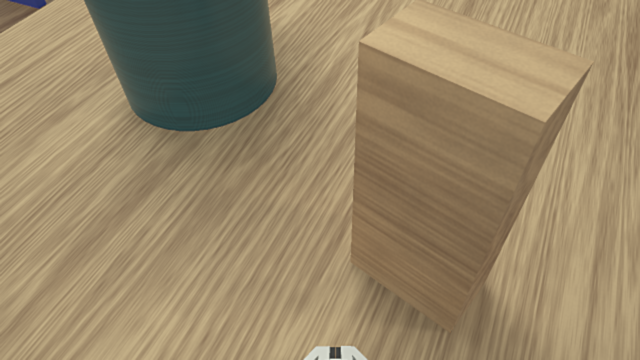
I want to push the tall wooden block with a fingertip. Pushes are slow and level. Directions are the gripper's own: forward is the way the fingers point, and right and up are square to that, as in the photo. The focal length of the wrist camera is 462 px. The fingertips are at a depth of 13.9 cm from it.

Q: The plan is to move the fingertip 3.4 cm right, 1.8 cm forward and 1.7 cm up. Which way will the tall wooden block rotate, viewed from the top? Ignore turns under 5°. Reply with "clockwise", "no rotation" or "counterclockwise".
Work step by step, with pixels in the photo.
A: The push goes from (335, 355) to (435, 280).
In the photo, it goes mostly right.
The center of mass is at (436, 191). Projected to the push's height, it's at (419, 257).
The push's line passes below the center of mass.
Pushing right, below the center of mass, turns it counterclockwise.
Answer: counterclockwise
